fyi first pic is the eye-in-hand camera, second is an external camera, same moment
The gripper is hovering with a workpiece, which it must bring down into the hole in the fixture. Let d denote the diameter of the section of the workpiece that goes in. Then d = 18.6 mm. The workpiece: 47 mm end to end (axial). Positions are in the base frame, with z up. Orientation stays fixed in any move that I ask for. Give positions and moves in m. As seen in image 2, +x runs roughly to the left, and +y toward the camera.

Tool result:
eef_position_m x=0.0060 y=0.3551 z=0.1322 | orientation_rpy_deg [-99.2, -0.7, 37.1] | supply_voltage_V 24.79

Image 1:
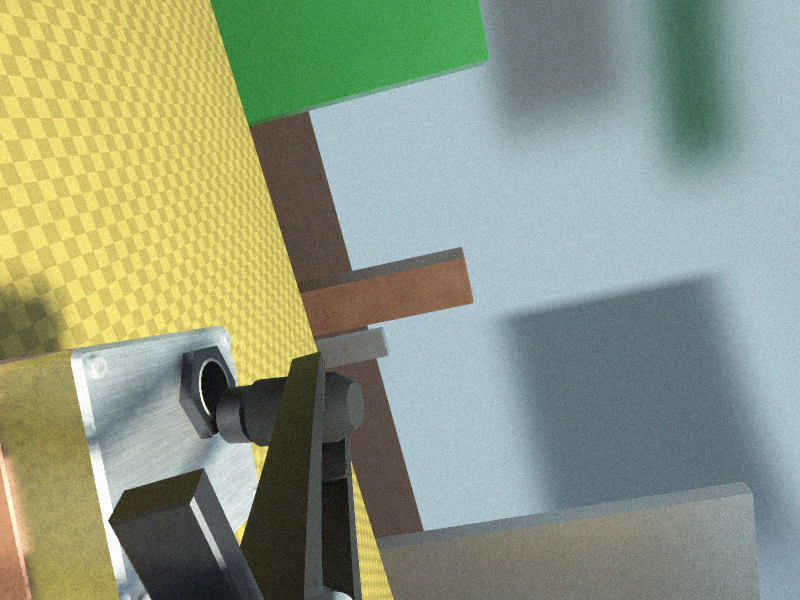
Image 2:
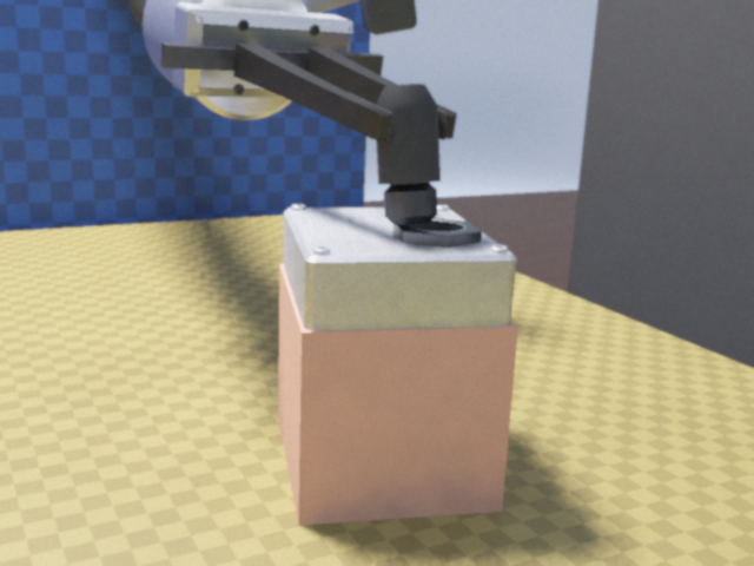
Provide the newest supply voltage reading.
24.79 V
